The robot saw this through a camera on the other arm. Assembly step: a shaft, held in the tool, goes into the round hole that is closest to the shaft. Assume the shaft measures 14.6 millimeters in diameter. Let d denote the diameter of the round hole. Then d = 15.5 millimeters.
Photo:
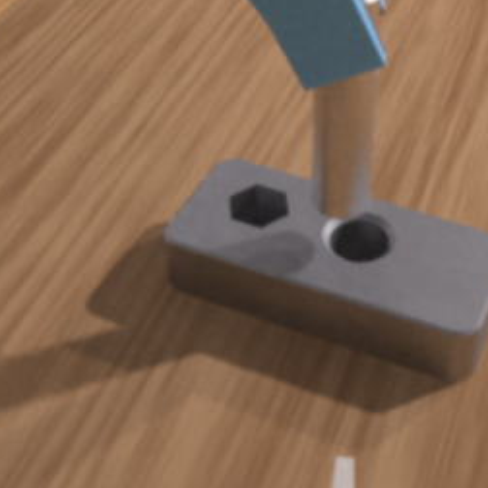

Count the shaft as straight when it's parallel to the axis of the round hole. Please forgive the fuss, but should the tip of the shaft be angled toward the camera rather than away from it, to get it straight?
No
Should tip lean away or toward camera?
away
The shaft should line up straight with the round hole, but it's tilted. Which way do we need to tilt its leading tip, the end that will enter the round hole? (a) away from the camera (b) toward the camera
a
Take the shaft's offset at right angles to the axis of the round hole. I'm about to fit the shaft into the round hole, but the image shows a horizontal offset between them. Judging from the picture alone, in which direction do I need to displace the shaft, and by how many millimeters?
Right, 4.8 mm.
